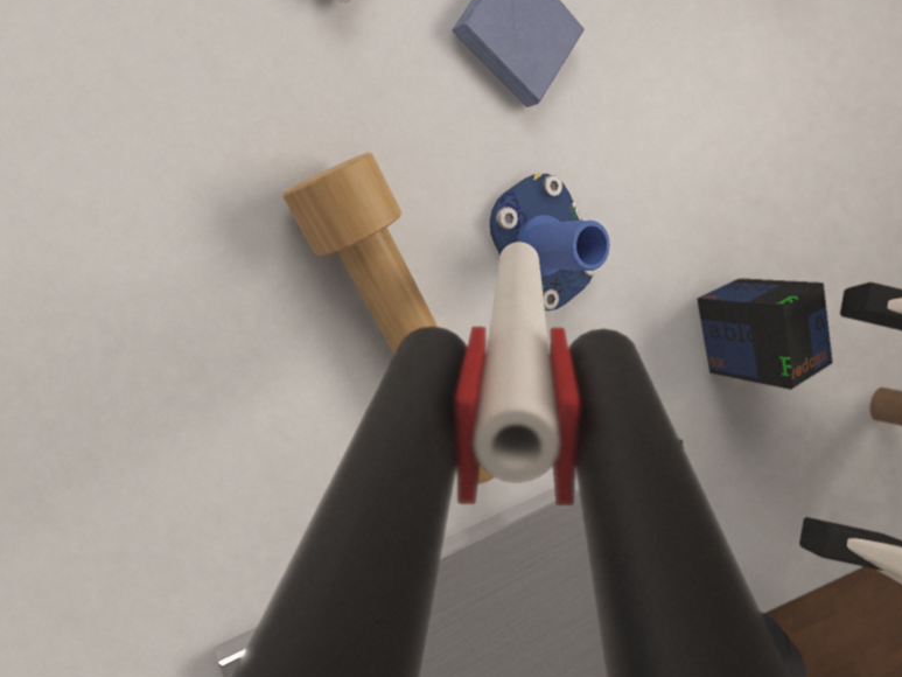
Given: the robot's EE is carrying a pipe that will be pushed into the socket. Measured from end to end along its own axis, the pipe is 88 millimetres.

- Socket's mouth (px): [591, 245]
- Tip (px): [519, 261]
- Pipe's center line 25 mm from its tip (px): [518, 290]
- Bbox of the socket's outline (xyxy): [576, 225, 606, 265]
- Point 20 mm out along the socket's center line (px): [646, 245]
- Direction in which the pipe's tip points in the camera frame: [0.00, -0.33, 0.94]
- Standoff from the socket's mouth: 3.8 mm
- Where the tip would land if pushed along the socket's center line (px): [510, 261]
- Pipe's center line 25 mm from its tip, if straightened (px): [586, 264]
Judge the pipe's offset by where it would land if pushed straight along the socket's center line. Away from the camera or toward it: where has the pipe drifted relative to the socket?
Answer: Toward it
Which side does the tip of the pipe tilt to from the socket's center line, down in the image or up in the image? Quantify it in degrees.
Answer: 12° up
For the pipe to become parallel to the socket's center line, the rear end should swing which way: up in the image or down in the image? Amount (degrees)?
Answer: 12° up
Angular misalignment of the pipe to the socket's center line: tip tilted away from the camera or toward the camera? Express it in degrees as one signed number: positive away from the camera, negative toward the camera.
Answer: +33
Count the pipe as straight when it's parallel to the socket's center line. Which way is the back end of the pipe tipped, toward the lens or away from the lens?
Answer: Toward the lens
